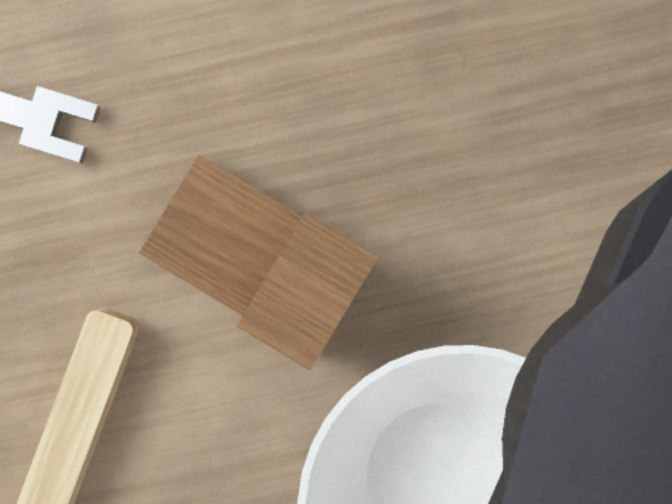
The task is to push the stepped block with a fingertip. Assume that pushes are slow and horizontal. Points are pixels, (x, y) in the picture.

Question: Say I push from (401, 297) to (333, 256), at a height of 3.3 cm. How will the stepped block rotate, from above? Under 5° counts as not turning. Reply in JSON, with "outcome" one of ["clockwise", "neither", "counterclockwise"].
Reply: {"outcome": "counterclockwise"}
